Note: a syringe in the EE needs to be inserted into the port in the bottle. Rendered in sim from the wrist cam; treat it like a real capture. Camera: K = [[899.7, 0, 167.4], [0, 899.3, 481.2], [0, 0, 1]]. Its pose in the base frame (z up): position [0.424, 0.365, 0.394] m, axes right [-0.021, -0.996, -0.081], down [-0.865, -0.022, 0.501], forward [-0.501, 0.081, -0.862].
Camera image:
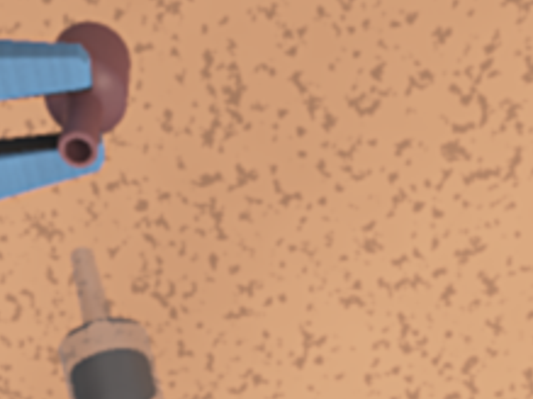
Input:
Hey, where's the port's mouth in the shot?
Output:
(78, 151)

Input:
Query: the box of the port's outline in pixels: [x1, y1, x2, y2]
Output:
[64, 138, 92, 163]

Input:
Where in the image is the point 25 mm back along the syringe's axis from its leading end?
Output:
(108, 365)

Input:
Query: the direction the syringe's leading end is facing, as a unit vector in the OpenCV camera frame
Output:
[-0.23, -0.91, 0.34]

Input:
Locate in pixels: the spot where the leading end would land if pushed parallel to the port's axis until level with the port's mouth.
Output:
(97, 129)

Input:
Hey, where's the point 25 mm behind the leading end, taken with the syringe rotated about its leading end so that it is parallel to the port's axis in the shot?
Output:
(70, 342)

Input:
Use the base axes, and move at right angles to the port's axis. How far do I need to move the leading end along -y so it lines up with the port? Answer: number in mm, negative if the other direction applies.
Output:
-5

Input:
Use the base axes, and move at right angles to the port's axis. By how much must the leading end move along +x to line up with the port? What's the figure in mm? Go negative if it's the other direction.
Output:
-5

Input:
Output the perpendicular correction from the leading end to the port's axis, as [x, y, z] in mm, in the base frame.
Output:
[-4.8, 5.0, -1.6]

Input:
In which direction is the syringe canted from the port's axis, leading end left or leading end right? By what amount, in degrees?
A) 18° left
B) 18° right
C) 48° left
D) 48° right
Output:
A

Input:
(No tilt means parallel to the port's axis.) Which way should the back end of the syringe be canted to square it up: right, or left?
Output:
It should be canted left.

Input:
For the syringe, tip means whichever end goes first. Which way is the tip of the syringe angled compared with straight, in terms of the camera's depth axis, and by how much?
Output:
Toward the camera, 15°

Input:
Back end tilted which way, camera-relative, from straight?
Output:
Away from the camera.

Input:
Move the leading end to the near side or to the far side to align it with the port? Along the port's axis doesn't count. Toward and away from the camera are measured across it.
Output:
Far side

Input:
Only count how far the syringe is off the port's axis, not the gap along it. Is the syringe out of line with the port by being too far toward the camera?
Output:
Yes

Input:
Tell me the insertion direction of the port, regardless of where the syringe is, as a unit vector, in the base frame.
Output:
[0.37, 0.05, -0.93]

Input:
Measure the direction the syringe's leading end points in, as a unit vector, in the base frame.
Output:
[0.62, 0.28, -0.73]
